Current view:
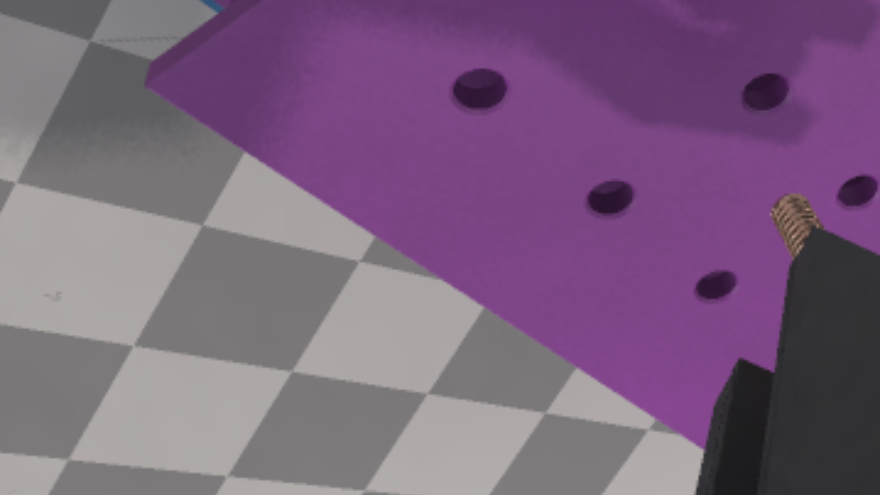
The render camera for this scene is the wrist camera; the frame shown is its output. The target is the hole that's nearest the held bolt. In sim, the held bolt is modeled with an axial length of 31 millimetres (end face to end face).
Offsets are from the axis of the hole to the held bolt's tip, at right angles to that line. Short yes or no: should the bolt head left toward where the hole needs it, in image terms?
No

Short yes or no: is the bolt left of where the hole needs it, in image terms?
Yes

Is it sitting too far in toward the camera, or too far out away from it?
Too far out away from it
